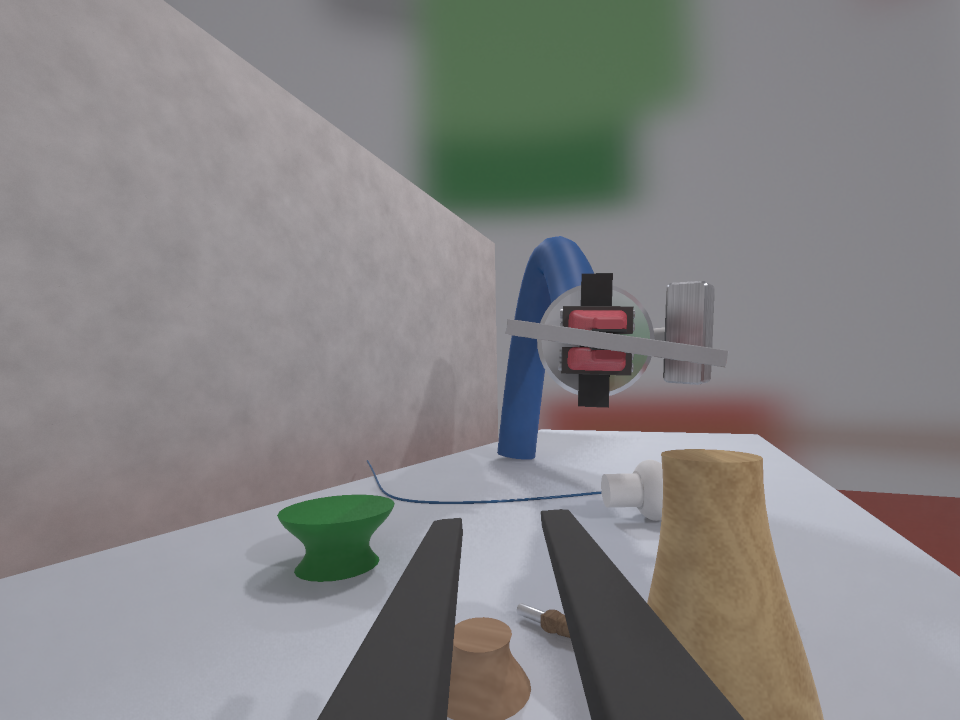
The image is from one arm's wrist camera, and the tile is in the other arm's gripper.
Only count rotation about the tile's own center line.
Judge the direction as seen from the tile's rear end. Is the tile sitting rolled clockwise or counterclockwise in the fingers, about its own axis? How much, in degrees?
Counterclockwise, 8°
